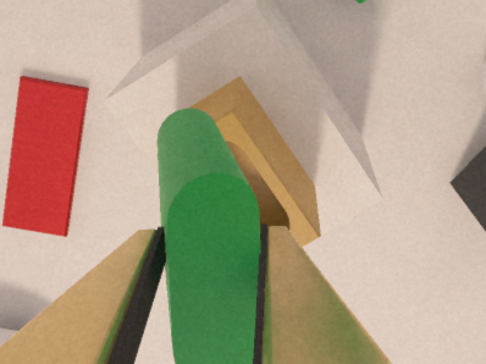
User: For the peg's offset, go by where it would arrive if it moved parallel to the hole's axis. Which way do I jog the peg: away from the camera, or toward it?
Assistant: away

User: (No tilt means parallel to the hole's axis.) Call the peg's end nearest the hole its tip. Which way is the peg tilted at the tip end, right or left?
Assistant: Left

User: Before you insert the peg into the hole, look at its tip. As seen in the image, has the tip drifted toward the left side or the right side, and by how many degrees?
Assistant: The left side, 11.9 degrees

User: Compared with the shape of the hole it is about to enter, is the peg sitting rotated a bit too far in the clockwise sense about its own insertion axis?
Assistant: Yes

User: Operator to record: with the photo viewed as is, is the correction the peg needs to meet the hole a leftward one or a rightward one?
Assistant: Rightward

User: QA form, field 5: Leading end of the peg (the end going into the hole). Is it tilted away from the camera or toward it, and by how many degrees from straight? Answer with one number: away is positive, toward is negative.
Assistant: 11.5°

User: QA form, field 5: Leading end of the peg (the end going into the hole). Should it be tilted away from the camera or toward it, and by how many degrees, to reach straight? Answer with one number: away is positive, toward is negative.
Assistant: -11.5°
